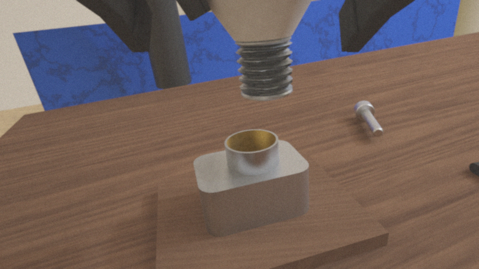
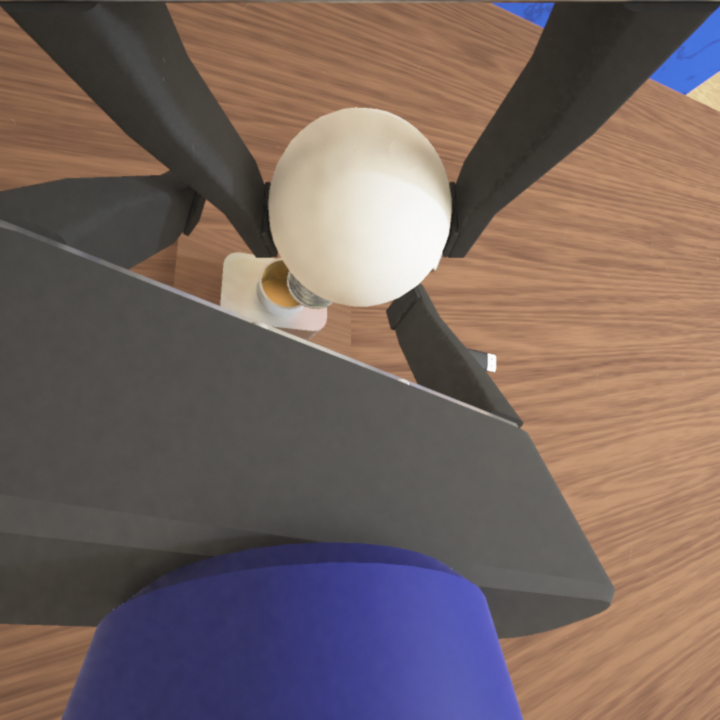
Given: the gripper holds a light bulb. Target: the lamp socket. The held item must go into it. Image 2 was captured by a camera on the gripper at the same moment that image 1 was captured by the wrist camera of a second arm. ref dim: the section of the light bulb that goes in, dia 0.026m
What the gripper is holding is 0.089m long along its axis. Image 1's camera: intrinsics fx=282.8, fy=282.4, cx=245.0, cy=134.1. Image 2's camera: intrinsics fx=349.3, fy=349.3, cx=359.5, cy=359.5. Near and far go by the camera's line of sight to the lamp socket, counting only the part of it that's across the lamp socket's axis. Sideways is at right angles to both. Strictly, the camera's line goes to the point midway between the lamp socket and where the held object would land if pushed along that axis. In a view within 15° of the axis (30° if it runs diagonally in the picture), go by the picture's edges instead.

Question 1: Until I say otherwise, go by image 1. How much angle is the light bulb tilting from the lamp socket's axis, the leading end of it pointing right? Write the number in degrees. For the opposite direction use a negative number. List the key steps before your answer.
Leading end at [266, 93]
30 mm back along its center line: [262, 27]
If it were straight, that would be at [262, 27]
The difference has a component of 0.0 px right
At about 2.27 px/mm, that's 0.0 / 2.27 = 0.0 mm
Its tail end leans asin(0.0 / 30) = 0° that way
Answer: 0
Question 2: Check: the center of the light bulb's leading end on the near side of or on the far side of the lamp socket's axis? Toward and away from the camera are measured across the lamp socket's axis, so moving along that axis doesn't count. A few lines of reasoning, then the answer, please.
Image 1: leading end at [266, 93], lamp socket at [251, 140]
Image 2: leading end at [312, 284], lamp socket at [287, 283]
Let g be the gap along the axis, d the offset away from image 1's camera, and s the offset to the right in image 1
s ≈ 10.0 mm
In image 1 it looks 22.0 mm out along the axis: 0.9 g + 0.43 d - 0.02 s = 22.0
In image 2 it looks 5.4 mm out along the axis: 0.42 g + 0.9 d + 0.11 s = 5.4
Solving: g = 28.8 mm, d = -8.7 mm
Answer: Near side
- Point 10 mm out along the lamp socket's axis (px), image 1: [249, 123]
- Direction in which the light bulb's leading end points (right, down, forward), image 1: [0.09, 0.91, 0.41]
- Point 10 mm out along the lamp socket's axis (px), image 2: [290, 276]
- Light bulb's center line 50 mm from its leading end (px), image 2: [349, 232]
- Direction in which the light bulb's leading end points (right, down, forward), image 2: [-0.38, 0.18, 0.91]
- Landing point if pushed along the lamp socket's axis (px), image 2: [299, 303]
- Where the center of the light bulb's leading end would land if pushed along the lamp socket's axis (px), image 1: [270, 145]
